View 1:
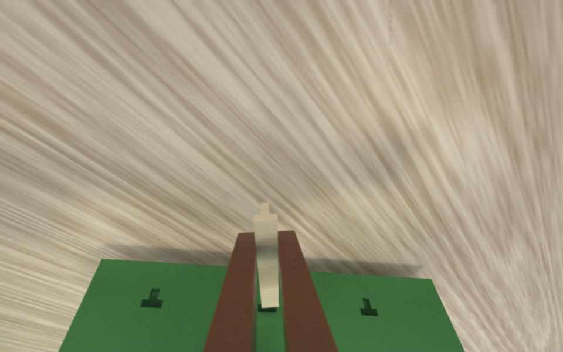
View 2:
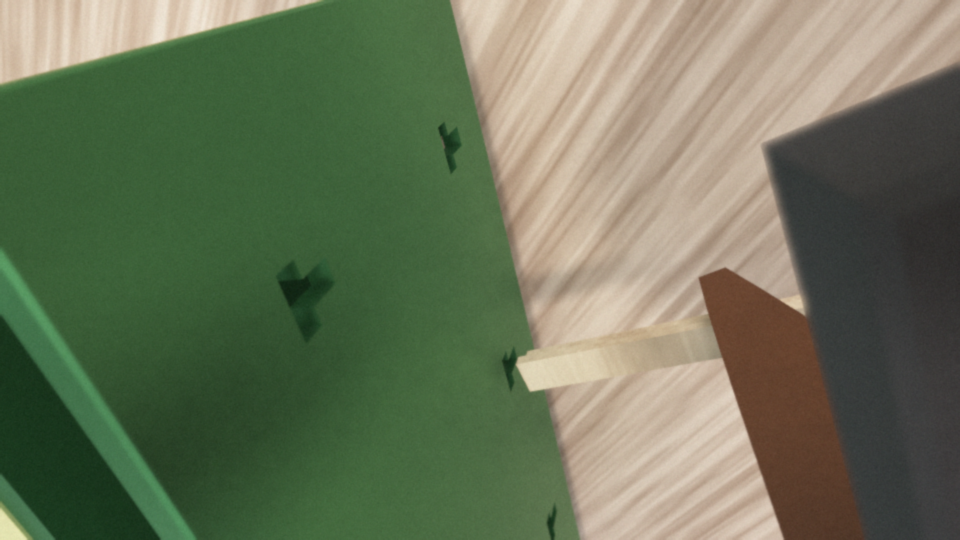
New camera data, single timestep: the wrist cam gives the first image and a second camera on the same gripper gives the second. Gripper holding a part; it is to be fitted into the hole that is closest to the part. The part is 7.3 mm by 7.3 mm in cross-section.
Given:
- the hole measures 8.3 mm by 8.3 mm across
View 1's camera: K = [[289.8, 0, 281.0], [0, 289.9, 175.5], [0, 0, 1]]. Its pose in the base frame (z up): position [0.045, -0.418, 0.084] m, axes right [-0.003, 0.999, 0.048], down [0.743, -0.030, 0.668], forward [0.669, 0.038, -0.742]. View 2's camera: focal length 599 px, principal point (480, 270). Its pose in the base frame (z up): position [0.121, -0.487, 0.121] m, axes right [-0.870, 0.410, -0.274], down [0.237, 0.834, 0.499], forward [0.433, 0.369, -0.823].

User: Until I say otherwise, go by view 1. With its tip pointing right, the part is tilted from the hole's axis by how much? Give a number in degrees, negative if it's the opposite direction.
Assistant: 11

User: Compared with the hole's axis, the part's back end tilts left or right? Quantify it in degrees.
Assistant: left, 11°

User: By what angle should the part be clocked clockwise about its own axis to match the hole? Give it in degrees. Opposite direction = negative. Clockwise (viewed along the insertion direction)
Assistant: 1

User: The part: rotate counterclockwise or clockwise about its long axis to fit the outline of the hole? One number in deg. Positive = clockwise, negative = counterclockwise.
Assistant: 1
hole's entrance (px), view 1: (267, 302)
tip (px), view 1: (270, 299)
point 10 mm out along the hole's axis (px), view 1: (271, 291)
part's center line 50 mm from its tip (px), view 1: (265, 227)
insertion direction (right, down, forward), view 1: [-0.20, 0.74, 0.65]
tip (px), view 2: (526, 366)
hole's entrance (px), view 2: (511, 364)
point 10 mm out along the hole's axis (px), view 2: (557, 363)
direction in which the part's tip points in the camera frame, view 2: [-0.87, 0.24, 0.42]
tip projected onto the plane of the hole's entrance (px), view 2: (511, 366)
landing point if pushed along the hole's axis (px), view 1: (268, 302)

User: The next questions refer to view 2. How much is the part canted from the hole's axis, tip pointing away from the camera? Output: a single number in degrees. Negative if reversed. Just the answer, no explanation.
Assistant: 7

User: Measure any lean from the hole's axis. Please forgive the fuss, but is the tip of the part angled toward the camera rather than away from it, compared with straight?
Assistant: No
